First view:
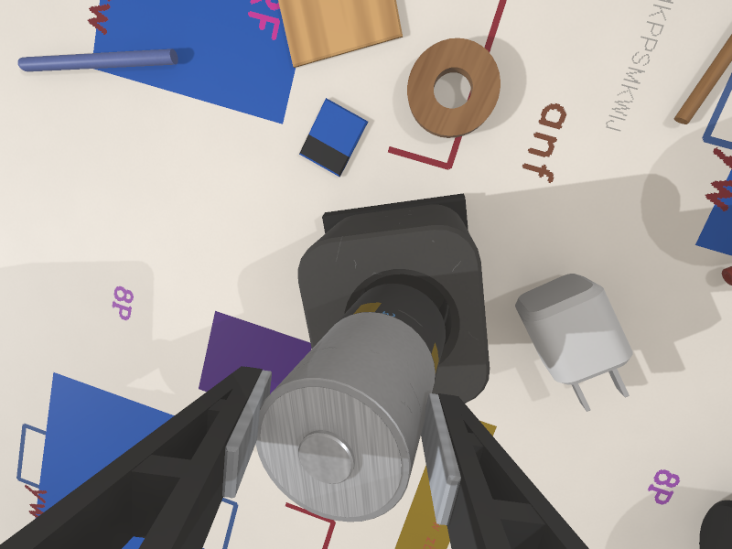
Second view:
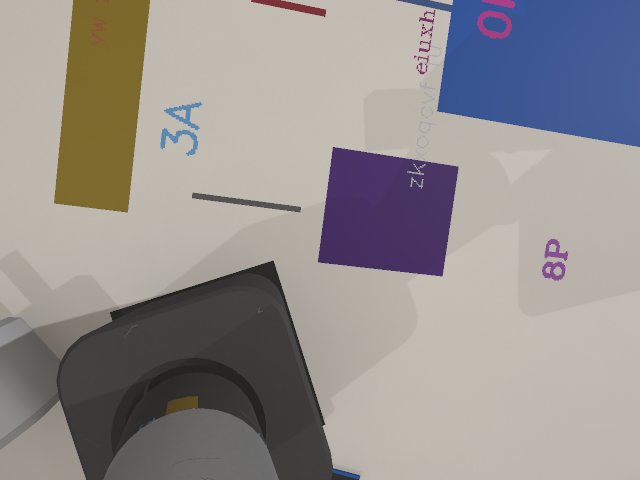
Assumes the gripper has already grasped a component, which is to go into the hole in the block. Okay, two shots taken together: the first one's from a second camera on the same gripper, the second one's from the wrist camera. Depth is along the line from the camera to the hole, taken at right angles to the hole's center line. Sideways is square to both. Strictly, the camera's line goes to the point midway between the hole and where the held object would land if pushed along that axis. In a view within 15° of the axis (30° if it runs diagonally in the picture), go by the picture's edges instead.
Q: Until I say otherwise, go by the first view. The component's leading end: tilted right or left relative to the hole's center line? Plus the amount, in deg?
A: 8.8° right
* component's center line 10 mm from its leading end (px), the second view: [192, 459]
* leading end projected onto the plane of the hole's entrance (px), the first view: [396, 325]
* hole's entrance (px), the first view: [400, 324]
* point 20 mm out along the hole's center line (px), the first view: [396, 359]
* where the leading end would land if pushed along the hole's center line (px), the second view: [195, 430]
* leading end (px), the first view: [396, 329]
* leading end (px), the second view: [192, 436]
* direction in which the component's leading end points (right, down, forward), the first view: [0.28, -0.27, 0.92]
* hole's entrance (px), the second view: [190, 433]
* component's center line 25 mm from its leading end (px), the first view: [370, 376]
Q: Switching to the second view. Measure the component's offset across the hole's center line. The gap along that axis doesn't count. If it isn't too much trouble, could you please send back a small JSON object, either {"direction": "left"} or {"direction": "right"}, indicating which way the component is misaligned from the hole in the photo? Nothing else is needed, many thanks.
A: {"direction": "right"}
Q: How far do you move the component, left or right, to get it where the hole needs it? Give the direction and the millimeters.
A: 0.7 mm left
